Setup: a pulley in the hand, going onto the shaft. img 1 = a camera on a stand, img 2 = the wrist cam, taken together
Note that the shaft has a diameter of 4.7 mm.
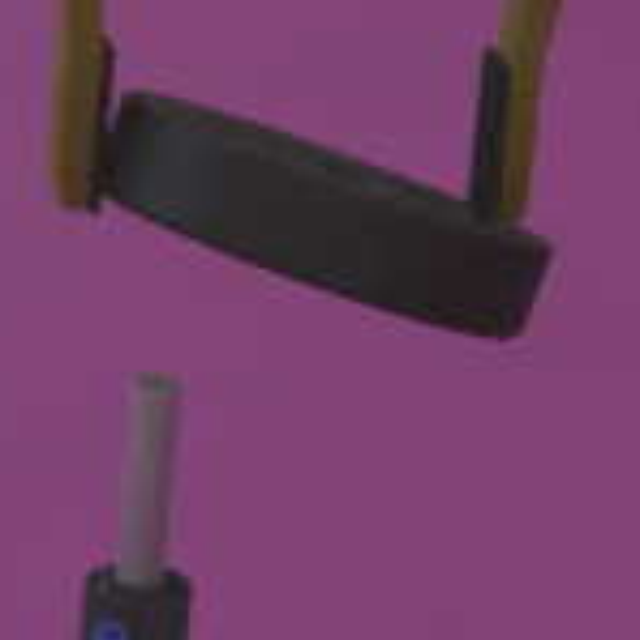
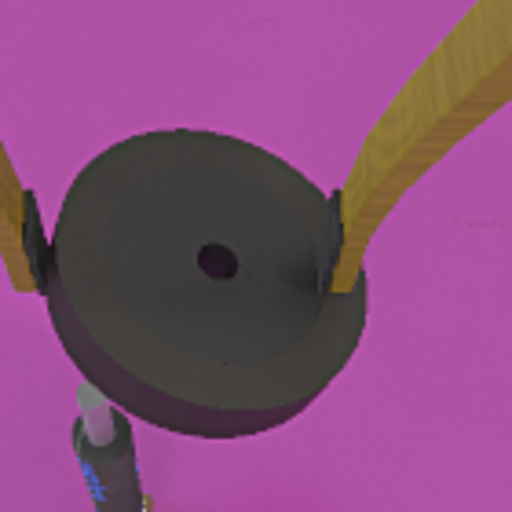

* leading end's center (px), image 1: (305, 262)
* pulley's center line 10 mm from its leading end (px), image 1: (339, 171)
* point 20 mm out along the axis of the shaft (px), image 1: (176, 192)
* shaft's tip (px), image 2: (91, 394)
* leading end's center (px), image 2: (196, 298)

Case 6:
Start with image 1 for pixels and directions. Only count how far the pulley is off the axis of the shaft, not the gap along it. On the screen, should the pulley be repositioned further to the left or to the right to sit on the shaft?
It should be repositioned further to the left.

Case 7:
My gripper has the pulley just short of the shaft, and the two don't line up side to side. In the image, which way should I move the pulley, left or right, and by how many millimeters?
Left, 13.4 mm
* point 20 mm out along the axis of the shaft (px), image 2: (79, 346)
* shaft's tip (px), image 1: (158, 383)
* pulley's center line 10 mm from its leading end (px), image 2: (217, 262)

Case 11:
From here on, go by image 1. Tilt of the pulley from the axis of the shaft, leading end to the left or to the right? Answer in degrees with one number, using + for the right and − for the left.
-15

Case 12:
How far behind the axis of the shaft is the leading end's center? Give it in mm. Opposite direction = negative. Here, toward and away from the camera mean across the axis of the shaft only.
14.9

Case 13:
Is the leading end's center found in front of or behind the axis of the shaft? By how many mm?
14.9 mm behind
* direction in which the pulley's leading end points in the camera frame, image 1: [-0.36, 0.93, 0.05]
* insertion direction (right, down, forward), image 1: [-0.14, 0.95, 0.28]

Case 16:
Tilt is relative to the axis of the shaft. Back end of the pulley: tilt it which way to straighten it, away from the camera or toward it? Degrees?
Toward the camera, 11°

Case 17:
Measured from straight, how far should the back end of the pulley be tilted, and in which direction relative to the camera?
11°, toward the camera
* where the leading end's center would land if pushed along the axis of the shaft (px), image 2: (195, 323)
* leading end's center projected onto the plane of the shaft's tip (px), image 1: (296, 350)
